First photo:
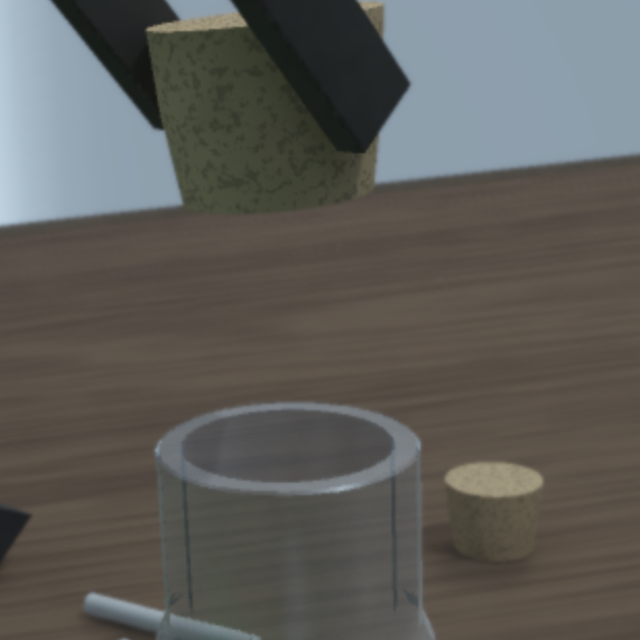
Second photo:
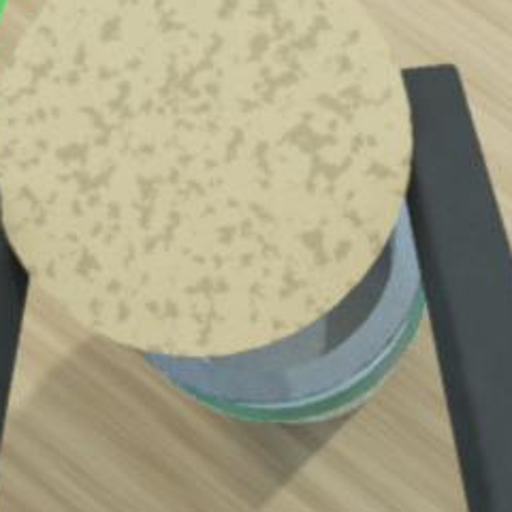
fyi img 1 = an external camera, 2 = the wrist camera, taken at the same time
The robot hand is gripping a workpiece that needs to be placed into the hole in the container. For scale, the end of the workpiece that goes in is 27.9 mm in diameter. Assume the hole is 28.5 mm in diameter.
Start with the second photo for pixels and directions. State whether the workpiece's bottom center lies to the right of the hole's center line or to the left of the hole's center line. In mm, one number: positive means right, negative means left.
0.0

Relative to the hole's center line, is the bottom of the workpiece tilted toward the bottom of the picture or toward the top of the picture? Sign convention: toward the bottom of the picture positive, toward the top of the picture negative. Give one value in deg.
-1

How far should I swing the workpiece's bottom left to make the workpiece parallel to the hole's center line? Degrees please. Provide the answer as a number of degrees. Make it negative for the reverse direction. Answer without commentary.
2
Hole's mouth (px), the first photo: (286,443)
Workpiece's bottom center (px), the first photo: (277,194)
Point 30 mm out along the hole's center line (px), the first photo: (277,226)
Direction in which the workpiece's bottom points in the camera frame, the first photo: [0.12, 0.96, 0.24]
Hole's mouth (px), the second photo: (259,234)
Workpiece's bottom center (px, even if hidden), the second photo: (234,183)
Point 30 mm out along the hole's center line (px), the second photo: (238,192)
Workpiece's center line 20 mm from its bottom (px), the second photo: (202,147)
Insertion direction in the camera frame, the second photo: [0.09, 0.19, 0.98]
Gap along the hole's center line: 34.2 mm
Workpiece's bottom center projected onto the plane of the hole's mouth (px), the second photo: (259,232)
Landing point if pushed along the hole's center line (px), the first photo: (286,443)
